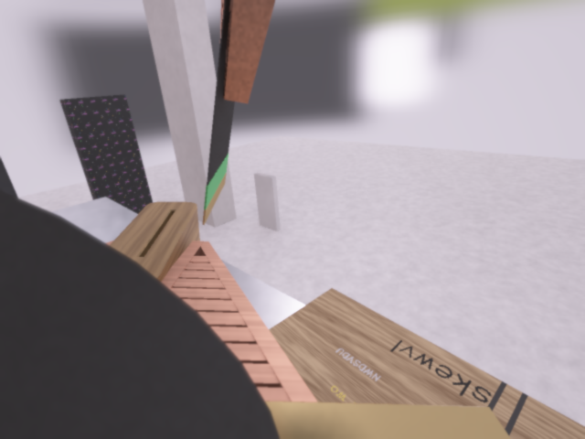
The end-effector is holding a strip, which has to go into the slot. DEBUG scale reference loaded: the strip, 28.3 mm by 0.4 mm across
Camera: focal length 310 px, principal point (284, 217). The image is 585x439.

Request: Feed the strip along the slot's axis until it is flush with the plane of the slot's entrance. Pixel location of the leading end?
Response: (217, 231)
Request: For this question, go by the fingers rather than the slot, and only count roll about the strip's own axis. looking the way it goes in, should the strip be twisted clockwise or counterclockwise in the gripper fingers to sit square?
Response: counterclockwise
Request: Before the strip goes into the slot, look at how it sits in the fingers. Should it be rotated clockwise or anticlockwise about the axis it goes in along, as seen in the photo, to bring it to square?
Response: It should be rotated anticlockwise.
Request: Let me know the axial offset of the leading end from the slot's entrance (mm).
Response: 9 mm
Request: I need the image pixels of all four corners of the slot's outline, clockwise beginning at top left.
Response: (171, 209), (175, 209), (143, 256), (138, 256)
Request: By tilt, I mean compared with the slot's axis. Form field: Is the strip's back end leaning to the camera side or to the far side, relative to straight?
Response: The back end leans 5° to the camera side.
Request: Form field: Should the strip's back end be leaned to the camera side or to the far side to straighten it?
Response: The back end should be leaned 5° to the far side.
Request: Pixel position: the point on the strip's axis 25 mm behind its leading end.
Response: (225, 107)
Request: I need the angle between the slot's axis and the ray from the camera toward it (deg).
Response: 65 degrees
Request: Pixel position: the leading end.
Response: (215, 201)
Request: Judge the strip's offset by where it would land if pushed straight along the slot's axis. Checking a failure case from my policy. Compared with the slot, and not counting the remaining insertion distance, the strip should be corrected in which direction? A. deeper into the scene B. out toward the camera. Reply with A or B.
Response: A
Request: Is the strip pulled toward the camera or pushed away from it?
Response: pulled
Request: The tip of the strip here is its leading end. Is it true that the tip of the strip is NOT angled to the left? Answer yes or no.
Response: no
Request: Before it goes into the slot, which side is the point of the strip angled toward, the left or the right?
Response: It's angled toward the left.
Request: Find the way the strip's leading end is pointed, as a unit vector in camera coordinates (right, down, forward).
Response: [-0.20, 0.88, 0.43]
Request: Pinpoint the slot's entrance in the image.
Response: (159, 229)
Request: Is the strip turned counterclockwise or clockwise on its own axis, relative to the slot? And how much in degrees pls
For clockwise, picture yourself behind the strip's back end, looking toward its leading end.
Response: clockwise, 3 degrees
